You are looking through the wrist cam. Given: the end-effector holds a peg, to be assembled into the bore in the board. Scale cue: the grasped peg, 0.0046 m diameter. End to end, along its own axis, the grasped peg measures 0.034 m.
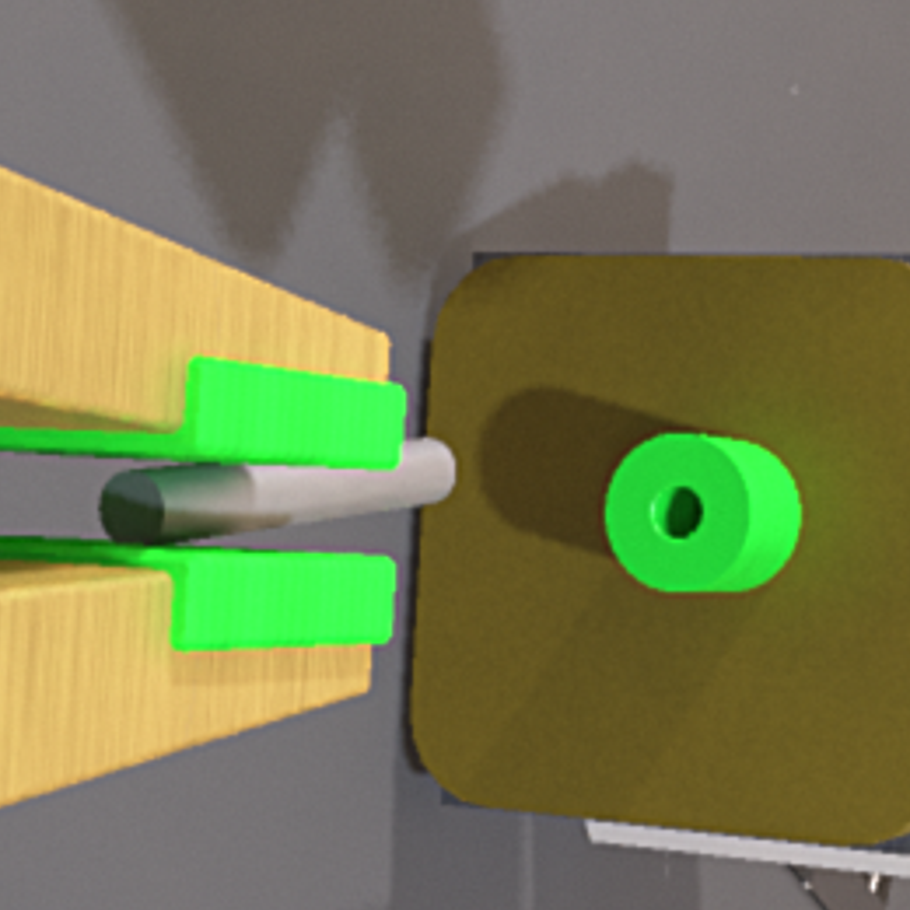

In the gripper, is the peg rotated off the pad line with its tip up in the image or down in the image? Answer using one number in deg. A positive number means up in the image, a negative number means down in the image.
6
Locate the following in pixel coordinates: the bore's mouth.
[677, 512]
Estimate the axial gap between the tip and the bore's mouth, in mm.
51.7
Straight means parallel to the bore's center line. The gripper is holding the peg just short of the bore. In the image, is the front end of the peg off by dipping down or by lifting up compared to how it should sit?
up
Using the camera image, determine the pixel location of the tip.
[427, 470]
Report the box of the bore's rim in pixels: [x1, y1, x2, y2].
[653, 485, 702, 539]
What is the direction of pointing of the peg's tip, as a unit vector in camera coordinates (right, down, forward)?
[0.41, -0.04, 0.91]
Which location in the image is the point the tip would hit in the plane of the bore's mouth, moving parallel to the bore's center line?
[714, 496]
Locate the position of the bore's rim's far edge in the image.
[653, 510]
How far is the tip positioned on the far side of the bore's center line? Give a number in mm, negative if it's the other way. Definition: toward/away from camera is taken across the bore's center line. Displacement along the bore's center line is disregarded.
-3.5
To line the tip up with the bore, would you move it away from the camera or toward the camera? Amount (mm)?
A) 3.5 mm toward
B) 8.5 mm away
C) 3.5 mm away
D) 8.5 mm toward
C
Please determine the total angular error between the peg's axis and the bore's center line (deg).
6
